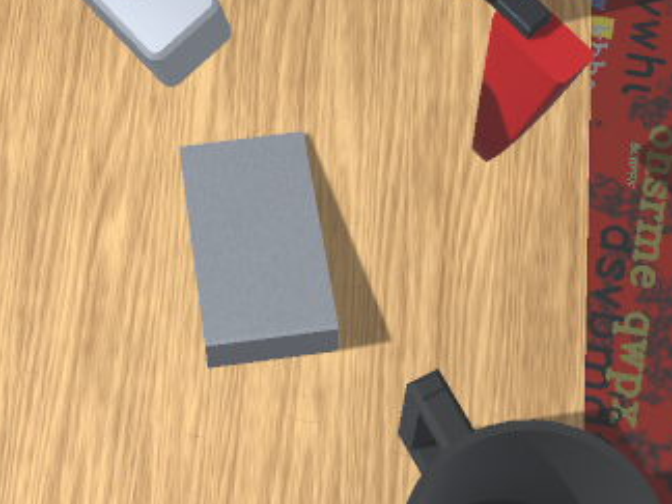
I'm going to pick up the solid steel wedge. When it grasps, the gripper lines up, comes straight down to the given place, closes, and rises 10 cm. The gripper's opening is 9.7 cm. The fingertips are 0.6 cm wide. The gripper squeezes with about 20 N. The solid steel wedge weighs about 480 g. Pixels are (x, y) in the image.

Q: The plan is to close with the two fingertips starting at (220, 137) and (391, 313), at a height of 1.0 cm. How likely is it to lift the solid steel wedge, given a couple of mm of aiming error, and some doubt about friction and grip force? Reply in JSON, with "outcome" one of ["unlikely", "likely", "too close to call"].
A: {"outcome": "unlikely"}
